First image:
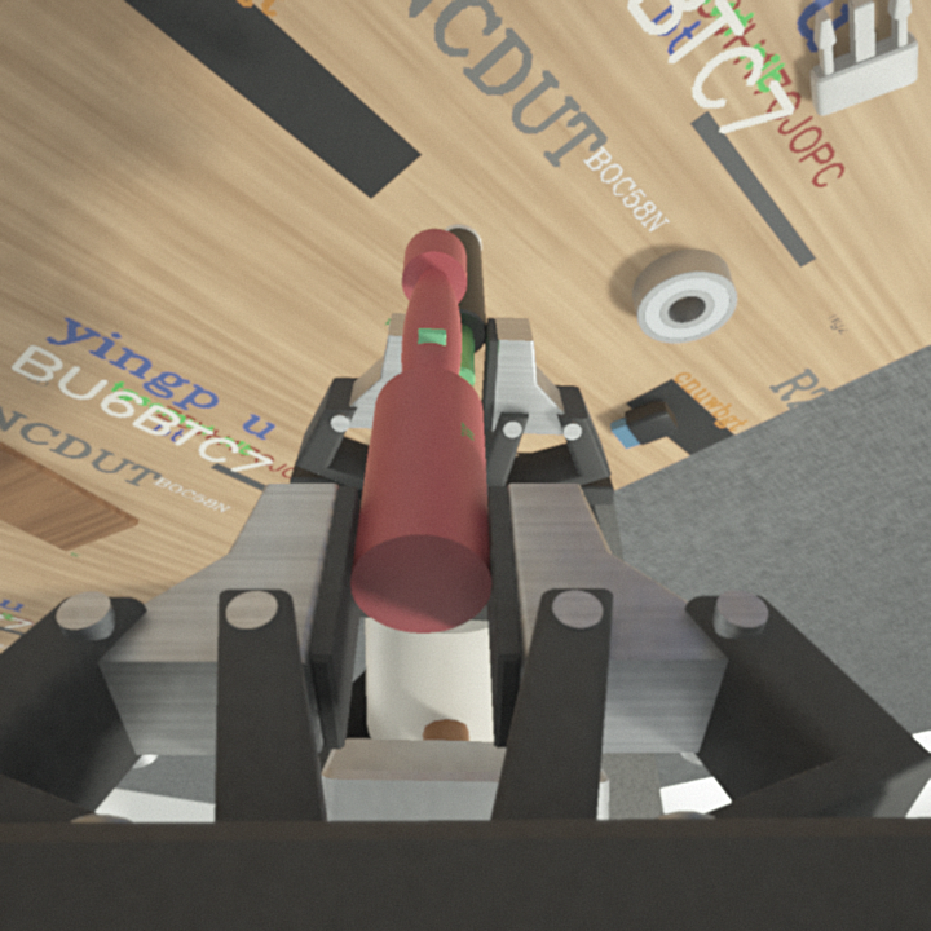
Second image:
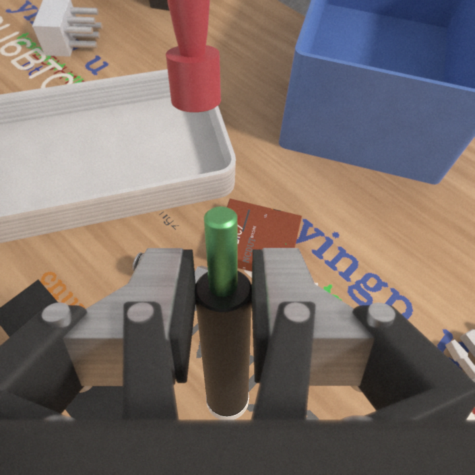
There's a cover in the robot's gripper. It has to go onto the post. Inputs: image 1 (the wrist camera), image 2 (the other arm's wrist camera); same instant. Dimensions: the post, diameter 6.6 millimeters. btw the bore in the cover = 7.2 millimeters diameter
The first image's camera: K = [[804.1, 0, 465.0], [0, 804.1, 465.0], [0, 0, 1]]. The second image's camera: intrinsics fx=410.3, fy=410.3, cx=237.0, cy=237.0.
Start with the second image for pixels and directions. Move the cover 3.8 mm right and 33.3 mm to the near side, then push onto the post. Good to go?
Yes. It's already straight, so go ahead.
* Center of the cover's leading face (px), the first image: (435, 257)
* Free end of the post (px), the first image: (460, 381)
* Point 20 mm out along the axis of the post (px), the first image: (461, 432)
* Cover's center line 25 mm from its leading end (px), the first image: (432, 317)
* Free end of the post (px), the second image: (220, 215)
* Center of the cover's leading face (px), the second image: (196, 101)
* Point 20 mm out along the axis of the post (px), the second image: (216, 121)
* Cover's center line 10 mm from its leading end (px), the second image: (193, 59)
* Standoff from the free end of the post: 8.2 mm
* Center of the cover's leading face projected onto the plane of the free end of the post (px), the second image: (198, 132)
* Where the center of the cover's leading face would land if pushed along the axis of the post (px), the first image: (435, 241)
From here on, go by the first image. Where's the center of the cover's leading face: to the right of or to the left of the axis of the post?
Left
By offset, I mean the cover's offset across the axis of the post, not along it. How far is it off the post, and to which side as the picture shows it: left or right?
5.5 mm to the left
